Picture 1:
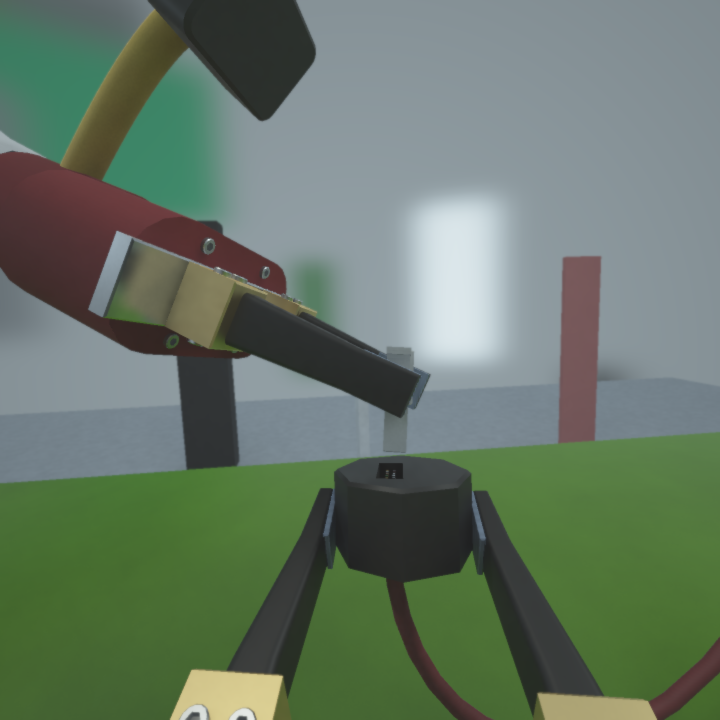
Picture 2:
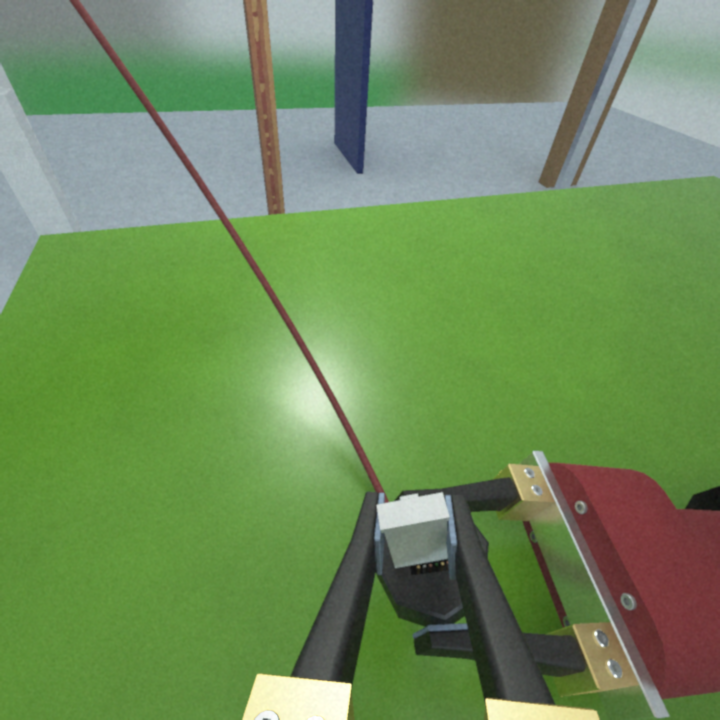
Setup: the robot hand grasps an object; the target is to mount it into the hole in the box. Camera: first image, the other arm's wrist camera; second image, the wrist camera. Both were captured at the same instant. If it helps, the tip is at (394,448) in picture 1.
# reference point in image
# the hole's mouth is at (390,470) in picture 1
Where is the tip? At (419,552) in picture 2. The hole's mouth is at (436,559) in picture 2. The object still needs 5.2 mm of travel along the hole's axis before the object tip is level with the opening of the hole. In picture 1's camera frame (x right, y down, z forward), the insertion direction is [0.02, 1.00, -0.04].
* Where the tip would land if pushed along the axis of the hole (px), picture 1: (394,465)
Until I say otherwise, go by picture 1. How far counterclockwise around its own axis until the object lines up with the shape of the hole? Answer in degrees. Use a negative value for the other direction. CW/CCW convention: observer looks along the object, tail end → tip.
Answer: -1
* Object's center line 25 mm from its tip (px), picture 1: (397,365)
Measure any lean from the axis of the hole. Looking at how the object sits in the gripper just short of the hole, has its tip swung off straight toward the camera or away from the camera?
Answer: Its tip has swung 4° toward the camera.
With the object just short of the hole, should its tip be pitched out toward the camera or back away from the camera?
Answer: Back away from the camera
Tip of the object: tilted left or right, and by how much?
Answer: Left by 4°
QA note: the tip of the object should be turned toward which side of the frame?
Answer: Right
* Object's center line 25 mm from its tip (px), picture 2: (413,518)
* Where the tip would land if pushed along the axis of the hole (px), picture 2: (419,558)
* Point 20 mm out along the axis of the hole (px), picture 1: (388,400)
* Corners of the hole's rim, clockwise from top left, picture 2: (407,551), (459,544), (466,567), (411,575)
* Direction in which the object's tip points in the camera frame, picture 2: [0.18, 0.72, 0.67]
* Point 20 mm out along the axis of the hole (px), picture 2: (438,537)
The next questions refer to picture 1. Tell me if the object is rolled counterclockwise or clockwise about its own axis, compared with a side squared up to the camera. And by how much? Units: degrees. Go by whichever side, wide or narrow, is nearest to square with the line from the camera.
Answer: Counterclockwise, 1 degree
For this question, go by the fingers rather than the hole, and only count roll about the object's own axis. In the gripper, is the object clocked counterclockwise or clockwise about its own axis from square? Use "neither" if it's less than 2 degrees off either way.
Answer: Counterclockwise
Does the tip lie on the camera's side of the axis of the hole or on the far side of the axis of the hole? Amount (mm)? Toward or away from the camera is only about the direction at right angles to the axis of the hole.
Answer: Far side, 5.2 mm
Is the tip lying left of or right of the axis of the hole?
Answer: Right
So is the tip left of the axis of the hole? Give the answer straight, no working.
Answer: No
